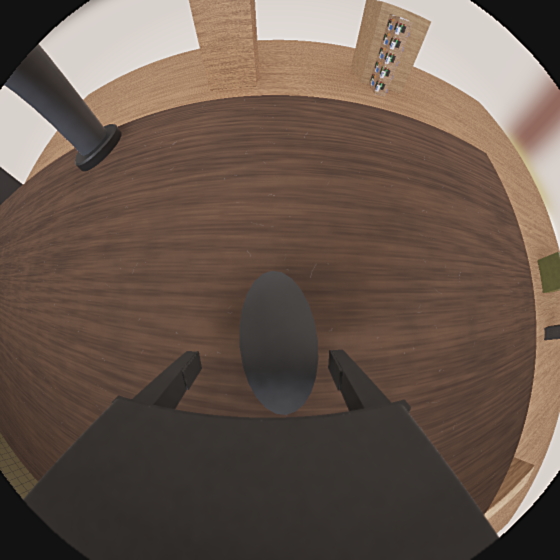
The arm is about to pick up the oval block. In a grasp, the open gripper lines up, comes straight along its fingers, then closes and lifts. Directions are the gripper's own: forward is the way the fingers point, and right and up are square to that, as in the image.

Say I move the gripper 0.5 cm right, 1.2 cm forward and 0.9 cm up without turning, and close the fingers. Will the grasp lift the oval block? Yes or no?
Yes

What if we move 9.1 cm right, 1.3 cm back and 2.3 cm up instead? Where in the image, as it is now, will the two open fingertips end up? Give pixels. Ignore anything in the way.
(362, 329) and (461, 315)
